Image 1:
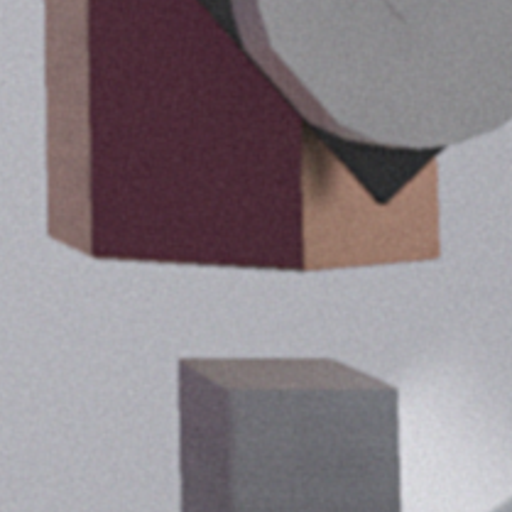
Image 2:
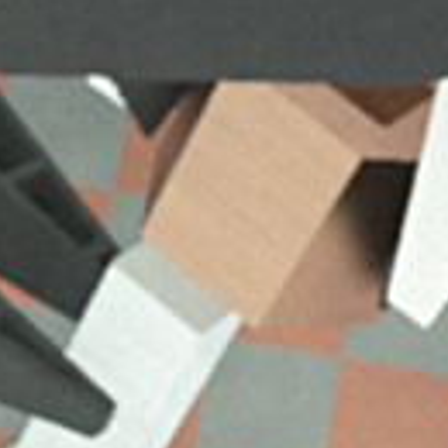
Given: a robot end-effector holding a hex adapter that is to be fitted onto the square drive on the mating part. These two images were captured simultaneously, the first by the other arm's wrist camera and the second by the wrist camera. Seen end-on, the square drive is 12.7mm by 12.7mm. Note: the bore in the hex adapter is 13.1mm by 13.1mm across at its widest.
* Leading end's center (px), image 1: (231, 249)
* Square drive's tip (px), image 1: (282, 372)
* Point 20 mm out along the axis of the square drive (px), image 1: (276, 110)
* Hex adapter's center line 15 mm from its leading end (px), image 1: (227, 61)
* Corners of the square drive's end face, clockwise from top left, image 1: (174, 357), (331, 357), (403, 390), (228, 390)
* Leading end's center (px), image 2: (262, 237)
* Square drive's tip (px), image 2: (187, 276)
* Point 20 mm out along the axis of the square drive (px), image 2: (263, 140)
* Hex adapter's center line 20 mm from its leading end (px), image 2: (346, 94)
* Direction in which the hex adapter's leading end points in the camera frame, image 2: [-0.47, 0.72, 0.52]
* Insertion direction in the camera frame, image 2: [-0.47, 0.72, 0.52]
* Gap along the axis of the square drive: 8.9 mm
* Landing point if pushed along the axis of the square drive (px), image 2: (229, 294)
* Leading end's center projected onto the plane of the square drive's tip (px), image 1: (233, 361)

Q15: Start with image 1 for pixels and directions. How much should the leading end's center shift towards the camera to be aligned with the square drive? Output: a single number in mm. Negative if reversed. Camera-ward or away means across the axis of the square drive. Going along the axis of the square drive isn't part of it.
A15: 3.5

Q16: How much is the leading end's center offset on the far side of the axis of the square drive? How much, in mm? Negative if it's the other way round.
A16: 3.5

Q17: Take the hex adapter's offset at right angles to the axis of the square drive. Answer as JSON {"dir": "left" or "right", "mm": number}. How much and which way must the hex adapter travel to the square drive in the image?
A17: {"dir": "right", "mm": 3.6}

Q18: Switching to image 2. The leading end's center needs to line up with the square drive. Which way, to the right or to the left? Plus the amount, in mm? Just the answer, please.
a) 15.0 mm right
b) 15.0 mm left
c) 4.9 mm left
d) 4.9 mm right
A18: c

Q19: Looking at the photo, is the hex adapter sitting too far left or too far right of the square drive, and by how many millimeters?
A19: Too far right, 4.9 mm
